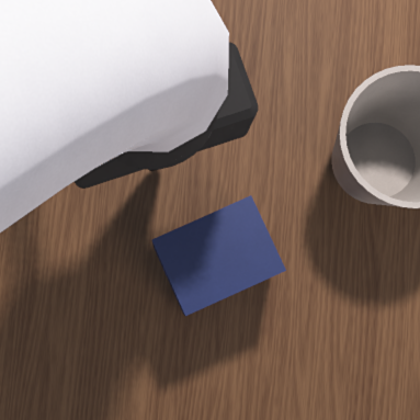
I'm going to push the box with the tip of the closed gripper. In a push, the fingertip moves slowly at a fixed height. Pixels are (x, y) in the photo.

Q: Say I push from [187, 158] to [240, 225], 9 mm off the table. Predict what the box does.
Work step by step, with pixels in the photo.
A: In the photo, it goes mostly down.
The center of mass is at [215, 258].
The push's line passes right of the center of mass.
Pushing down, right of the center of mass, turns it clockwise.
Answer: It slides, and turns clockwise by about 25° (seen from above).
